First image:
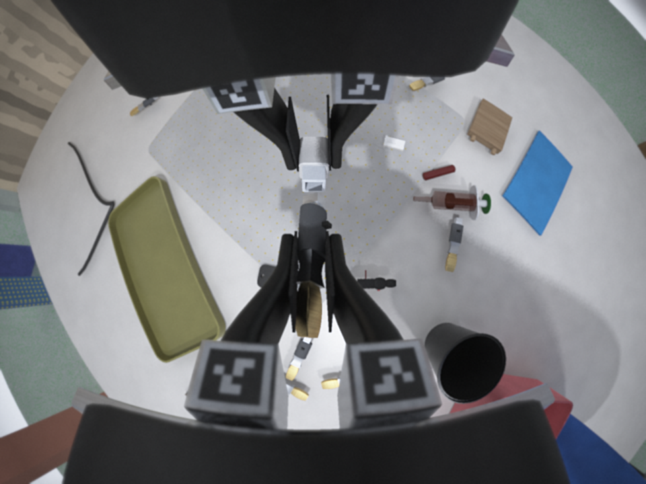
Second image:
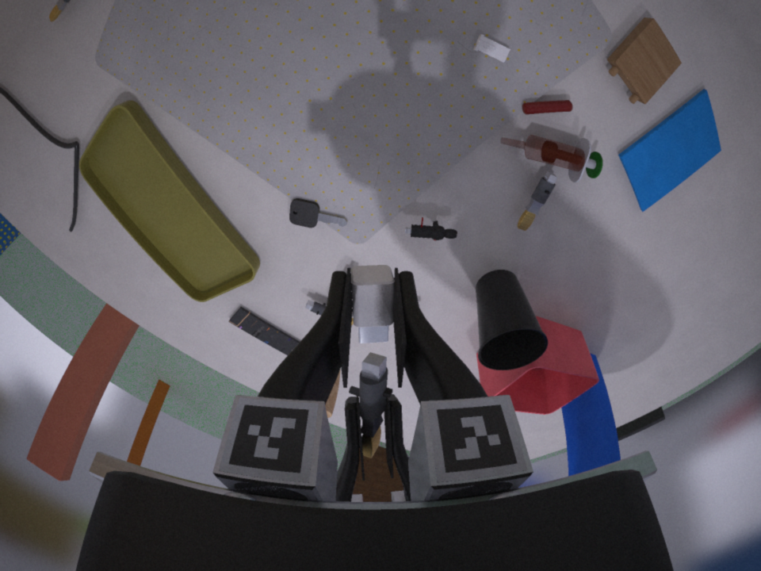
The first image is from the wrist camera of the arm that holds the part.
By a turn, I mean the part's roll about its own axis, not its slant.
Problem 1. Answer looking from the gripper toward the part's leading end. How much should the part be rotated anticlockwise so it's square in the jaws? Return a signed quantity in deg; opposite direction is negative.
-29
